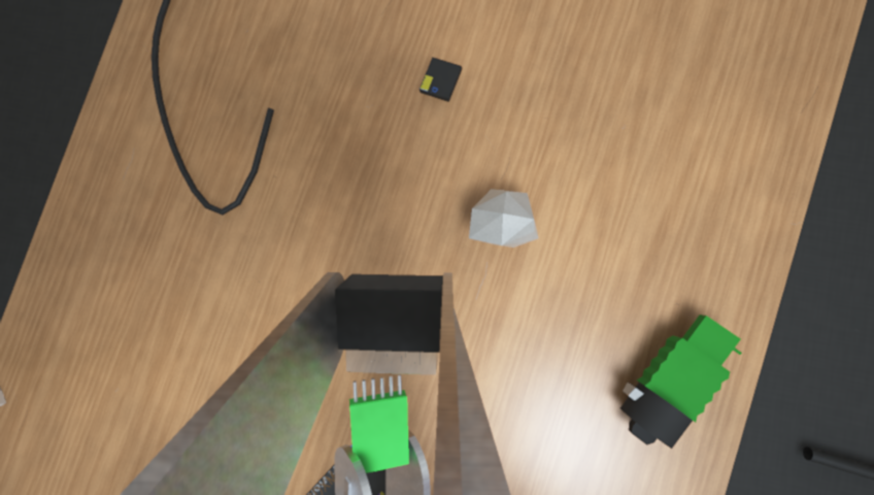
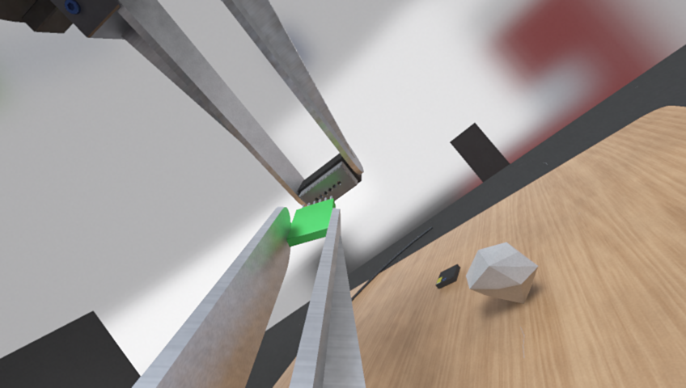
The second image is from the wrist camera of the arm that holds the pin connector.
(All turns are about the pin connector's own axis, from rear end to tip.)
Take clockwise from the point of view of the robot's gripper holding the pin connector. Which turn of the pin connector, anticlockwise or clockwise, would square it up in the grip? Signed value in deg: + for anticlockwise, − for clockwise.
-19.1

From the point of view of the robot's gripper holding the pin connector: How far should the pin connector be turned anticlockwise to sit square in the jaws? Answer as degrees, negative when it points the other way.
-19.1

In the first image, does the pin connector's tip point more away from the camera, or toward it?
toward

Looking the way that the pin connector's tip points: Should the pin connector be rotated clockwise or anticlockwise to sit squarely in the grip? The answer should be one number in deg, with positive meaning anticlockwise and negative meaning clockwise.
-19.1

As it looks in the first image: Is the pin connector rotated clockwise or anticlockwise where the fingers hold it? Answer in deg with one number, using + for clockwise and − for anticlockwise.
19.1
